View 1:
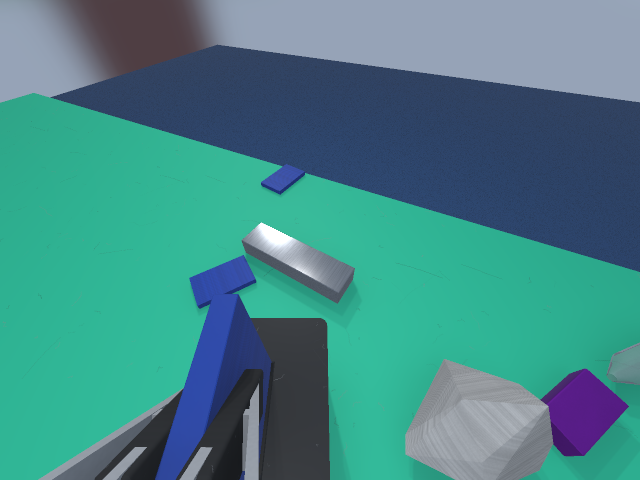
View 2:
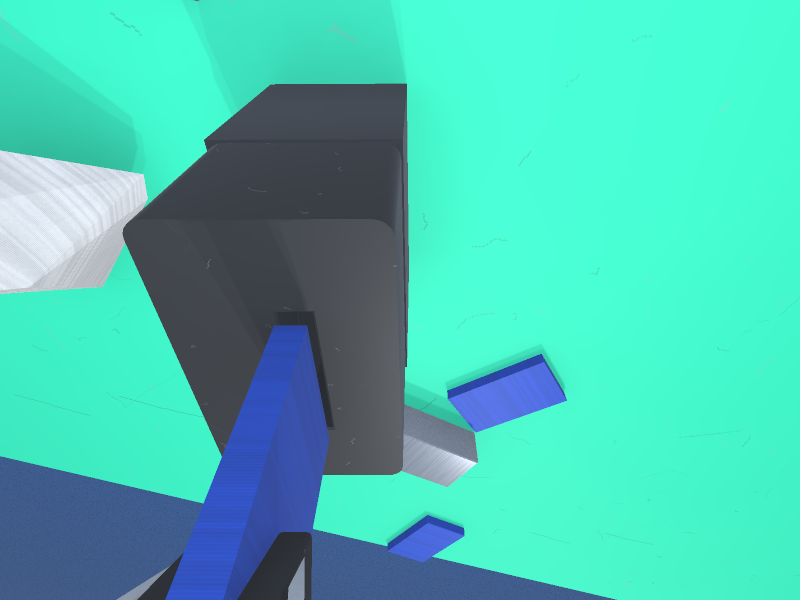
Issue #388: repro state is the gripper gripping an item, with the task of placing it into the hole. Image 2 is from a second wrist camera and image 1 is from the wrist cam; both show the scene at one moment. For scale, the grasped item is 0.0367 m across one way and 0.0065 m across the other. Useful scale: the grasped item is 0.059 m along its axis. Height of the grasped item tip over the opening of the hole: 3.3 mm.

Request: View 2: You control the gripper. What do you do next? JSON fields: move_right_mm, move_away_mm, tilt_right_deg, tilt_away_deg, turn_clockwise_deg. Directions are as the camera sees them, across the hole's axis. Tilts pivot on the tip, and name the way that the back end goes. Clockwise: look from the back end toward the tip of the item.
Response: {"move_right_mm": 0.0, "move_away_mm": 0.2, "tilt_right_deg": 0, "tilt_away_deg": 0, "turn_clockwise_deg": 0}
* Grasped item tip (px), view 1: [256, 412]
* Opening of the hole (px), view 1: [258, 413]
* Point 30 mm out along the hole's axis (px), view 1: [240, 400]
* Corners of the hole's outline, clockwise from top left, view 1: [257, 362], [273, 362], [260, 478], [239, 478]
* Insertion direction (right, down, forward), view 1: [0.00, 0.66, 0.75]
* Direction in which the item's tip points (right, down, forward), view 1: [0.00, 0.66, 0.75]
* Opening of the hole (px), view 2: [307, 377]
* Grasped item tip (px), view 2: [305, 388]
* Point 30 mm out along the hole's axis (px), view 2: [274, 504]
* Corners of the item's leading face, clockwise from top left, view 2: [274, 324], [307, 324], [329, 438], [303, 438]
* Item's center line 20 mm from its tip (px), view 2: [283, 470]
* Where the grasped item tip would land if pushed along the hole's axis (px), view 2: [307, 376]
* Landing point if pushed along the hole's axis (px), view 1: [258, 413]
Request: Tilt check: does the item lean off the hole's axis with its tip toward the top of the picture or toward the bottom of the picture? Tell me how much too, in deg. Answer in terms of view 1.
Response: 0°
